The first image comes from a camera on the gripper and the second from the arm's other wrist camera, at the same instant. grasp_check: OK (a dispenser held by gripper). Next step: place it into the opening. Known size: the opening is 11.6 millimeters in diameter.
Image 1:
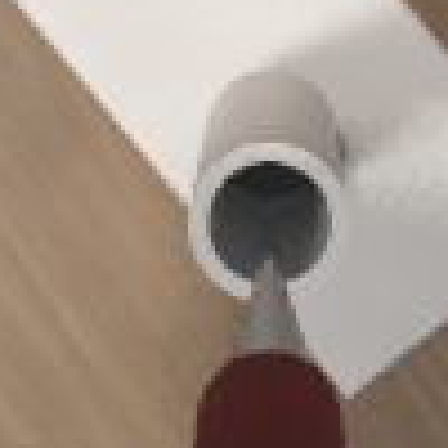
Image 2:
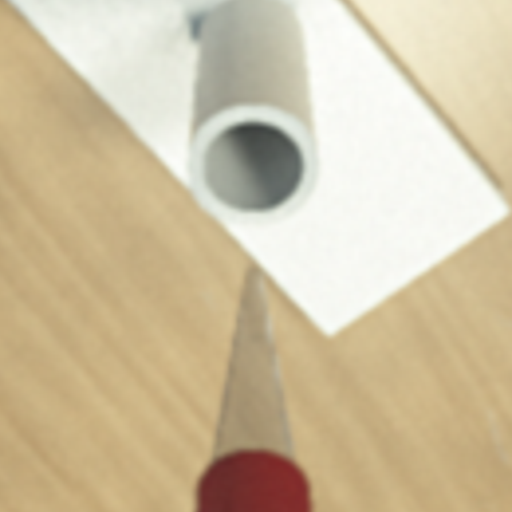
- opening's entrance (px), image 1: (269, 223)
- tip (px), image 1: (269, 266)
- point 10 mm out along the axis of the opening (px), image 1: (269, 251)
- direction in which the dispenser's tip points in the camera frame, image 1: [0.00, -0.06, 1.00]
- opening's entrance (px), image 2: (253, 167)
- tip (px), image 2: (253, 271)
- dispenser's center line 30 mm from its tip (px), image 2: (253, 452)
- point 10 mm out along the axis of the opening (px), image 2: (253, 207)
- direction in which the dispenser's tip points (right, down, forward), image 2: [0.00, -0.54, 0.84]
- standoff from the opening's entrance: 20.8 mm
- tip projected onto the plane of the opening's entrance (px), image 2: (252, 181)
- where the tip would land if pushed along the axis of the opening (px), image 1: (270, 204)
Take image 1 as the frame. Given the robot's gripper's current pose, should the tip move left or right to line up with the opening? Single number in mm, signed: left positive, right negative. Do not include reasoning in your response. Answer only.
0.1
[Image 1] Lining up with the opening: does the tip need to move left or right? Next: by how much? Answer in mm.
left, 0.1 mm
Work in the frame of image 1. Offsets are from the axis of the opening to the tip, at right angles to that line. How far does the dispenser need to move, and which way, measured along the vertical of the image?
1.7 mm toward the bottom
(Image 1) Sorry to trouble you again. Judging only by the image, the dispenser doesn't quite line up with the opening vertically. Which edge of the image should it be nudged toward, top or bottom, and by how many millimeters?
Bottom, 1.7 mm
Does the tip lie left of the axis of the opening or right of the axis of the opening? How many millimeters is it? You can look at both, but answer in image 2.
left, 0.1 mm
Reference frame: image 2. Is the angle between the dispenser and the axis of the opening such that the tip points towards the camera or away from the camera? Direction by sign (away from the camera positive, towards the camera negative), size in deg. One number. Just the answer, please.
0
